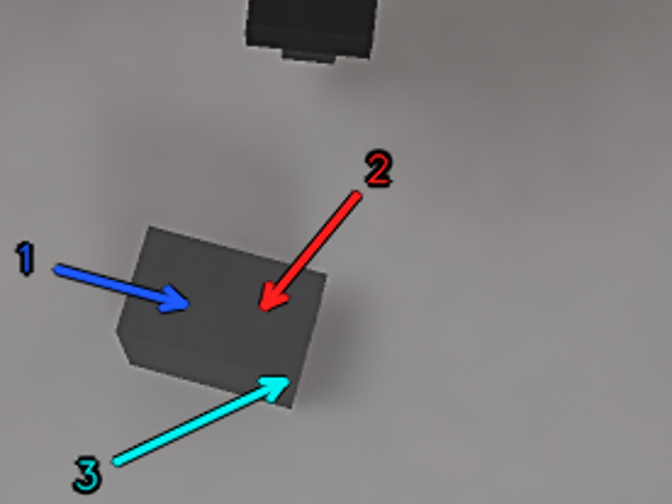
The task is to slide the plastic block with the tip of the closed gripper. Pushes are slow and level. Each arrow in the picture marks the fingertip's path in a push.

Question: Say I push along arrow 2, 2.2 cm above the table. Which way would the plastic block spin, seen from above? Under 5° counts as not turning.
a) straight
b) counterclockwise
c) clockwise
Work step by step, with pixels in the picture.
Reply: The push goes from (356, 195) to (264, 306).
In the picture, it goes mostly down.
The center of mass is at (223, 321). Projected to the push's height, it's at (222, 315).
The push's line passes right of the center of mass.
Pushing down, right of the center of mass, turns it clockwise.
Answer: c
